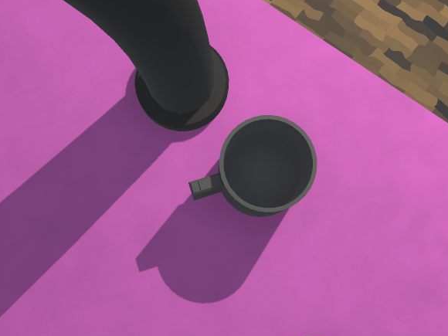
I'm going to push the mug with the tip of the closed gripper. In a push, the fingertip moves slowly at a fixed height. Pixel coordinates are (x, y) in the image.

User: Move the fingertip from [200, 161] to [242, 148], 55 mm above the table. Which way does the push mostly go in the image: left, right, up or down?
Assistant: right

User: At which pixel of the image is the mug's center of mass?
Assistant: [256, 172]

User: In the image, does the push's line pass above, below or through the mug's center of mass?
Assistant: Above it

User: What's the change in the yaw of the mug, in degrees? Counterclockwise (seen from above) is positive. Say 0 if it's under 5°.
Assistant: -19
